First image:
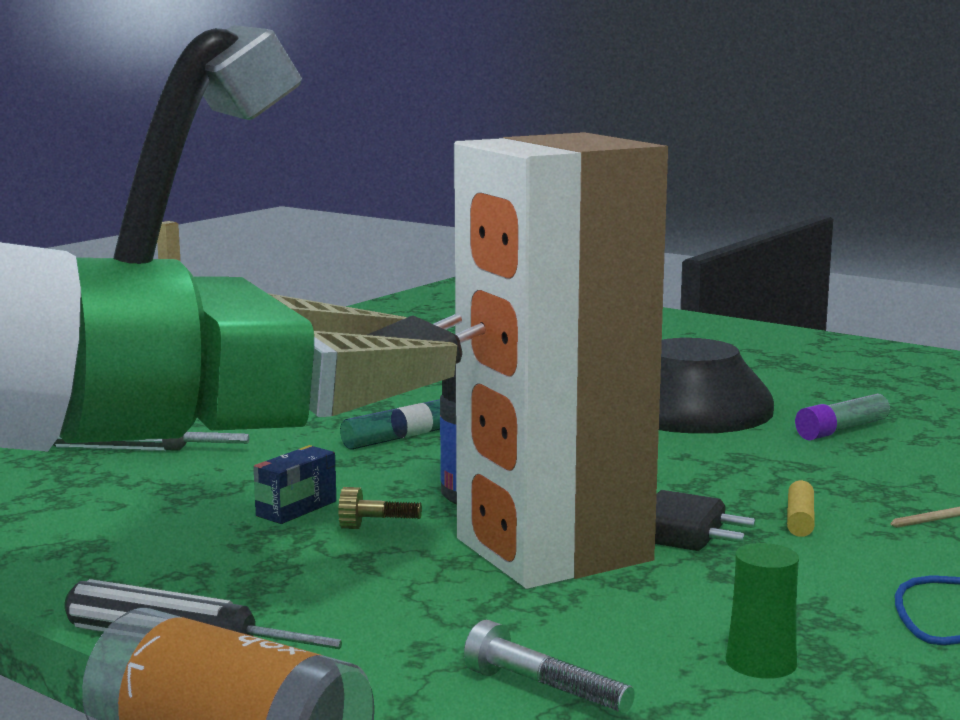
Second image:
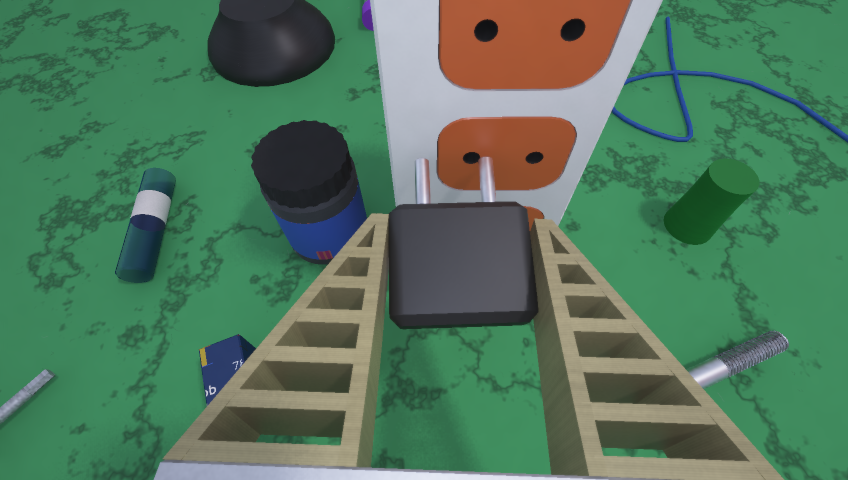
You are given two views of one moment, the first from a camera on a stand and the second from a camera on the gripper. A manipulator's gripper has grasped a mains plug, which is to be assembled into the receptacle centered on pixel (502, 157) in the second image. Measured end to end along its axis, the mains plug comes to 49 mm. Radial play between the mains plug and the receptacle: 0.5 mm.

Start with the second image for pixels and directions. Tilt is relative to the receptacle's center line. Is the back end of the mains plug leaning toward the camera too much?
No
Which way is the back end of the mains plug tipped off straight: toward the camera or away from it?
The back end is tipped away from the camera.
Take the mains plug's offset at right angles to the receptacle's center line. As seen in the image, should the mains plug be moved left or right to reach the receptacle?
Right
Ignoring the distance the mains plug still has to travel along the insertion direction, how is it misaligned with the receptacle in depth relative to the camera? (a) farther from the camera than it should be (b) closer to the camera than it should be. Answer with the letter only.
b
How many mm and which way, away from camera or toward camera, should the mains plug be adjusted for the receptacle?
3.6 mm away from the camera.
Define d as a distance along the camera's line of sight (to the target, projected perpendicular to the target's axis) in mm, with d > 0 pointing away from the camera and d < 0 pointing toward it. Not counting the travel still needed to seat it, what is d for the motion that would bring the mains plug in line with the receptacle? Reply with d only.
3.6
